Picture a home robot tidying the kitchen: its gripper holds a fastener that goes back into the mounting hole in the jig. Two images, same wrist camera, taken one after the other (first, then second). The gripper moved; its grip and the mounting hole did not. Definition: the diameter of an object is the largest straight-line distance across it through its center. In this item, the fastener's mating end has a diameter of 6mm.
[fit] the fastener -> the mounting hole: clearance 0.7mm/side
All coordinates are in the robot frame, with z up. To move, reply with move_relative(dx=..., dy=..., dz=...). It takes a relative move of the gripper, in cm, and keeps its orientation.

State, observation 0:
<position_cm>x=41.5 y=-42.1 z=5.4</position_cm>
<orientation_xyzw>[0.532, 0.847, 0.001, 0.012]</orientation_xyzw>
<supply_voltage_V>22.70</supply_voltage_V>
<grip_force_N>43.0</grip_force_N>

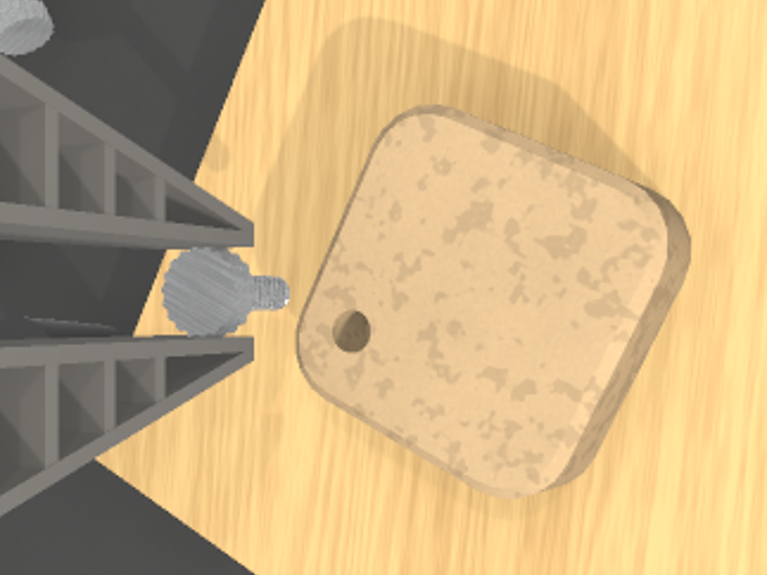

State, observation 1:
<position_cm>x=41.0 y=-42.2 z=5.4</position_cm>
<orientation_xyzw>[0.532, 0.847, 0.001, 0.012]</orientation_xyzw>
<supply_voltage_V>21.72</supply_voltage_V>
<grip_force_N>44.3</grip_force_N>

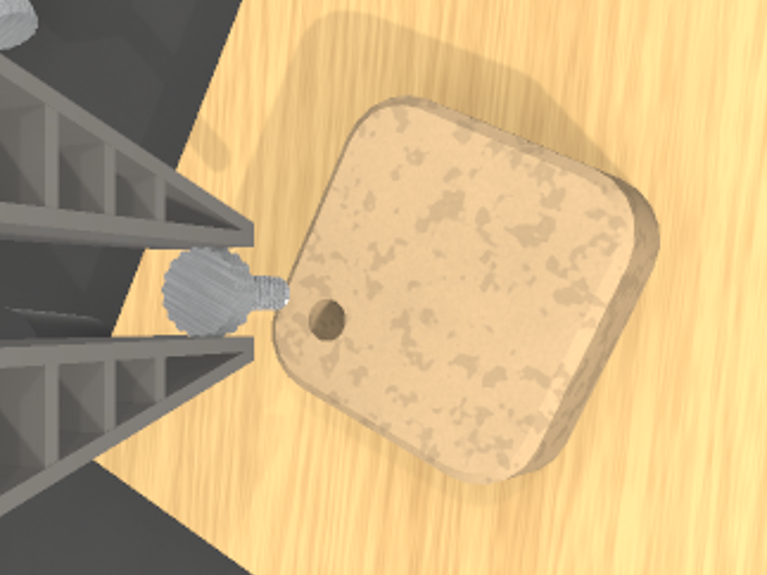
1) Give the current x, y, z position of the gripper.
x=41.0 y=-42.2 z=5.4
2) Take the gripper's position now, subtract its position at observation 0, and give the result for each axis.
x=-0.5 y=-0.1 z=0.0
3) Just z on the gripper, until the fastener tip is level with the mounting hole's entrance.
move_relative(dx=0.0, dy=0.0, dz=-0.5)
